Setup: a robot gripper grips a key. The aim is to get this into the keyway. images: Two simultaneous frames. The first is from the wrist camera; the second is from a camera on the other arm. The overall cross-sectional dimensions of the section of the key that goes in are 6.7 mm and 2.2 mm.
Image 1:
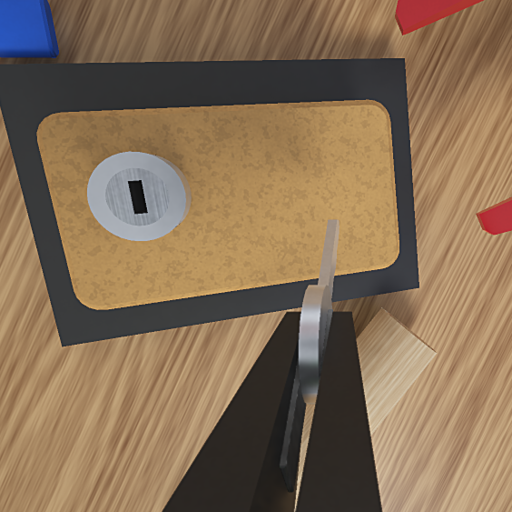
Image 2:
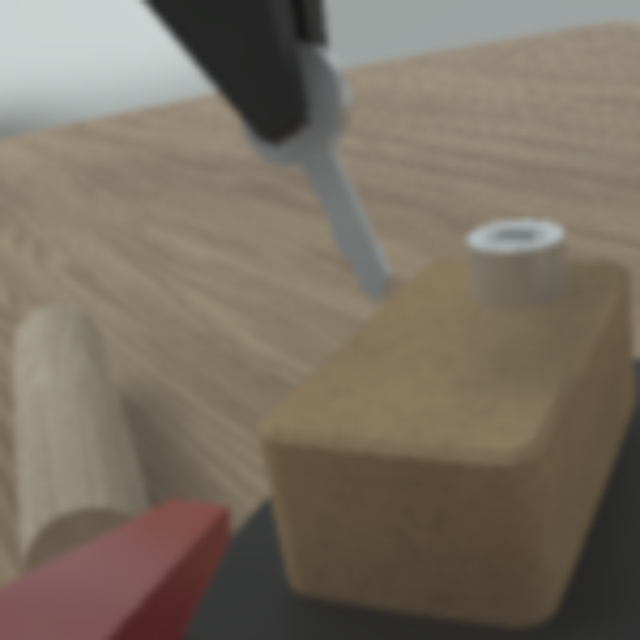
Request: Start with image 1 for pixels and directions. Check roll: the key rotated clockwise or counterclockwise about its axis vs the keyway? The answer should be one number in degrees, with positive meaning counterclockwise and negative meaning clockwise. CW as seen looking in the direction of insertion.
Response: 0
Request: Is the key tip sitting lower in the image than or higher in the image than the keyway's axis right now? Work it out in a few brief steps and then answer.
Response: Leading end at (334, 223), keyway at (138, 197)
Gap along the axis ≈ 2.5 mm
Pushed straight in, it lands at (332, 222)
Its miss has a component of 29.4 px down in the image
Scale that way ≈ 4.24 px/mm
Offset = 29.4 / 4.24 = 6.9 mm
So: Lower
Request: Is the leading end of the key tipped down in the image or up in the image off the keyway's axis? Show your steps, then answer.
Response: Leading end at (334, 223)
30 mm back along its center line: (322, 313)
If it were straight, that would be at (366, 239)
The difference has a component of 76.5 px down in the image
At about 5.06 px/mm, that's 76.5 / 5.06 = 15.1 mm
Its rear end leans asin(15.1 / 30) = 30° that way, so its leading end points up in the image
So: Up
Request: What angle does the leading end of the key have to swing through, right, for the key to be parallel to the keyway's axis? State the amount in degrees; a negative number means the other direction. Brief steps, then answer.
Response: Leading end at (334, 223)
30 mm back along its center line: (322, 313)
If it were straight, that would be at (366, 239)
The difference has a component of 39.5 px left
At about 5.09 px/mm, that's 39.5 / 5.09 = 7.8 mm
Its rear end leans asin(7.8 / 30) = 15° that way, so its leading end points right
So: -15
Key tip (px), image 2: (381, 299)
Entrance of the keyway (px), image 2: (515, 235)
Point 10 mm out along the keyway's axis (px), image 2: (511, 187)
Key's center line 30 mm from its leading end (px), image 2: (310, 142)
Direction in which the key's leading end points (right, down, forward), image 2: [0.44, 0.87, -0.22]
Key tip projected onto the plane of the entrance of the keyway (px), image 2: (383, 313)
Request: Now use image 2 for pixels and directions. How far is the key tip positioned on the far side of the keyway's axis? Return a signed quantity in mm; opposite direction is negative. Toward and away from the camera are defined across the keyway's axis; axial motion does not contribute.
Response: -36.2
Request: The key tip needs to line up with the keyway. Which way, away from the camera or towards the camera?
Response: Away
